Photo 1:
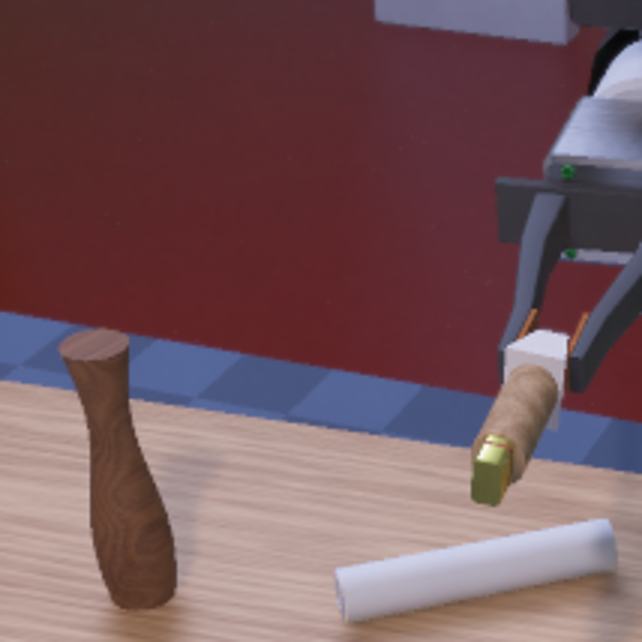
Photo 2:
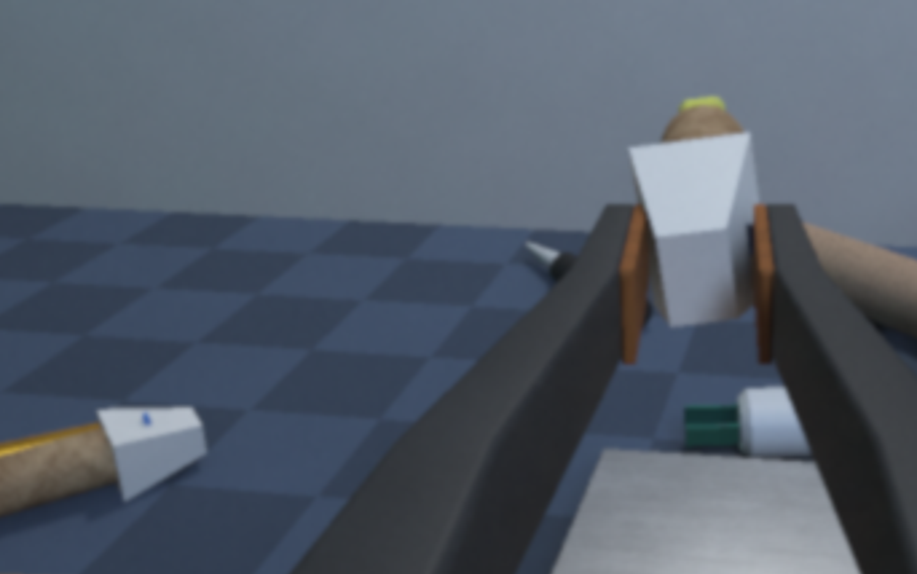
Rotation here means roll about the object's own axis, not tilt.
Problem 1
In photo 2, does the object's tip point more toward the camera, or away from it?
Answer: away
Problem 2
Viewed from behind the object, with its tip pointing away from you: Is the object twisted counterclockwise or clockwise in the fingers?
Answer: counterclockwise
